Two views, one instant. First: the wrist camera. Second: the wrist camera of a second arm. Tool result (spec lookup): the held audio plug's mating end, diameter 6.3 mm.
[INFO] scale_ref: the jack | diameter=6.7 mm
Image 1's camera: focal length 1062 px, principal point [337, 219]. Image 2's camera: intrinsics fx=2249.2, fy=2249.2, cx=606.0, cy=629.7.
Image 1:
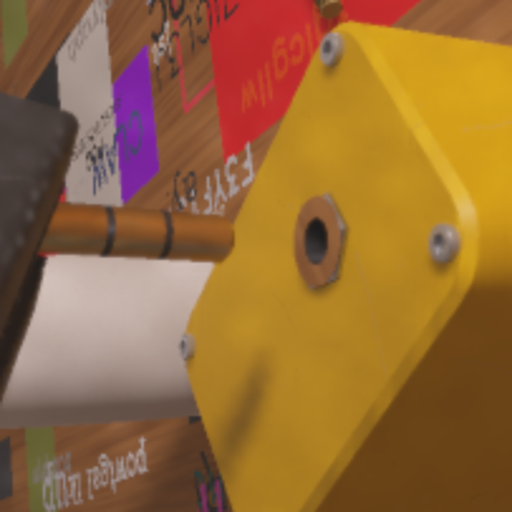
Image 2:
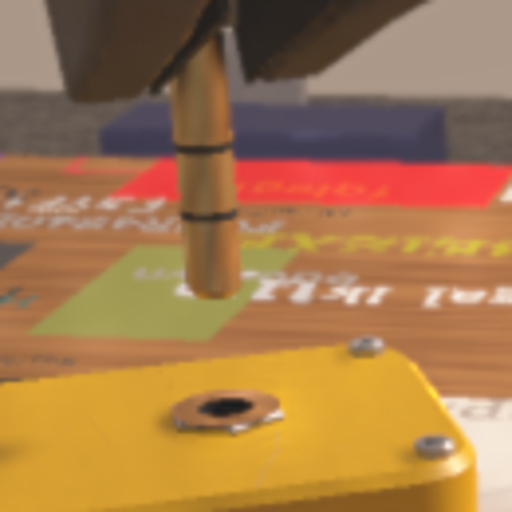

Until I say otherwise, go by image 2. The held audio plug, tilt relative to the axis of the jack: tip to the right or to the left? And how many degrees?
Left, 1°

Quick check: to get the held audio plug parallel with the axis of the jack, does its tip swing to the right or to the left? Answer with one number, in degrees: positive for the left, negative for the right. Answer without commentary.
-1

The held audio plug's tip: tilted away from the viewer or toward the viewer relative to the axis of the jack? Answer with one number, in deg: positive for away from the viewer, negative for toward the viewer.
-2

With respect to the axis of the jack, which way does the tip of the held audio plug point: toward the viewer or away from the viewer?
Toward

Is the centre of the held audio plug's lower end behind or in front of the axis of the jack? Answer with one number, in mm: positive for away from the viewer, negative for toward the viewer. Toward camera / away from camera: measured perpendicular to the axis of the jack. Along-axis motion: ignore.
0
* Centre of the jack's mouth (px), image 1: [316, 241]
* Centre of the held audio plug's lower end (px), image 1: [227, 239]
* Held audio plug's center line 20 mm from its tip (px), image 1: [79, 229]
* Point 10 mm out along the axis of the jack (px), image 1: [251, 239]
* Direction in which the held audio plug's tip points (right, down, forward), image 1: [0.85, 0.07, 0.52]
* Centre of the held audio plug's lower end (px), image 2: [215, 294]
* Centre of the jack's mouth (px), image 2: [225, 407]
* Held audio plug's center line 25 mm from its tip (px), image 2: [197, 71]
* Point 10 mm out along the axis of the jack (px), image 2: [217, 325]
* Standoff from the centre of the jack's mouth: 14 mm
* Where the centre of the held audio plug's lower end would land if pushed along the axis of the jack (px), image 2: [226, 408]
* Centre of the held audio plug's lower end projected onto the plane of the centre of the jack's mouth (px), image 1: [316, 241]
